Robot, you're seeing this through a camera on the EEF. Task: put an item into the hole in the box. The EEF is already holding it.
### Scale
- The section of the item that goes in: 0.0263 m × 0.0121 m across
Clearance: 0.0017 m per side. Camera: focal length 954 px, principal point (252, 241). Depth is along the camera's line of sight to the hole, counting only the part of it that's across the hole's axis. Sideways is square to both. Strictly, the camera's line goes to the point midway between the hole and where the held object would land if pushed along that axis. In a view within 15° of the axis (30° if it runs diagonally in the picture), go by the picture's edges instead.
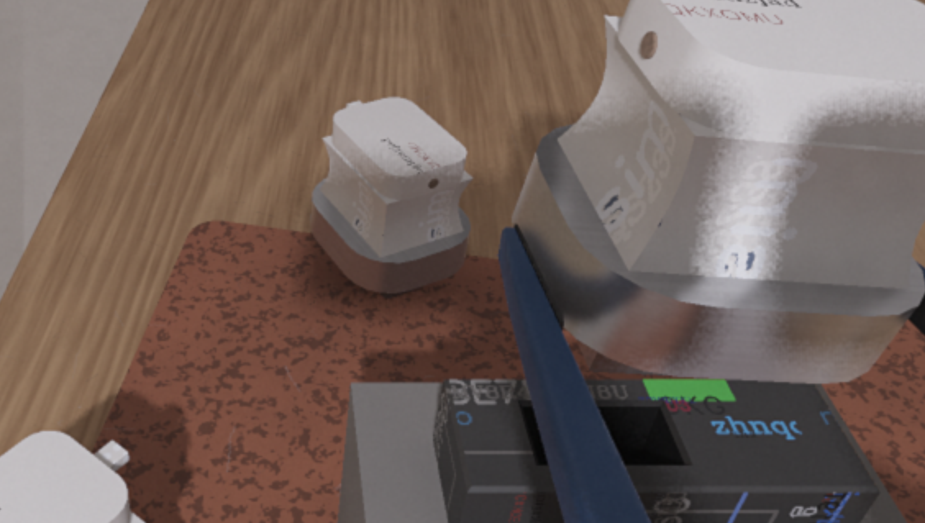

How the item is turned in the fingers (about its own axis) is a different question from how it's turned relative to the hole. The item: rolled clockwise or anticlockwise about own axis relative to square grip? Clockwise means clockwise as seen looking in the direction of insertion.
Anticlockwise
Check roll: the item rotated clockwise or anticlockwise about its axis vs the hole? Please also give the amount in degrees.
3 deg anticlockwise
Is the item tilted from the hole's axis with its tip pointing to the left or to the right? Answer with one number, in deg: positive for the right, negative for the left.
-6
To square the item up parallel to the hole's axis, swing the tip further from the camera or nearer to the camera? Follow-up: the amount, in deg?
4 deg further
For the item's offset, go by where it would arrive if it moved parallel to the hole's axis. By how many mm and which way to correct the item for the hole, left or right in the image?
2 mm left
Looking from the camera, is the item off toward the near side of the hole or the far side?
Near side
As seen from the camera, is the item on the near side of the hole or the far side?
near
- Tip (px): (643, 352)
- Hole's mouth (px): (602, 431)
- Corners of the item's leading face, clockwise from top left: (570, 327), (693, 334), (719, 378), (590, 371)
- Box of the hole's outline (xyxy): [523, 403, 686, 461]
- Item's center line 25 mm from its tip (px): (698, 249)
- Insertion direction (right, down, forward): [0.00, 0.77, 0.63]
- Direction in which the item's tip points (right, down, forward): [-0.12, 0.77, 0.62]
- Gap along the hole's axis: 28 mm
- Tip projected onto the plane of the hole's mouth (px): (608, 447)
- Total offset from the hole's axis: 4 mm
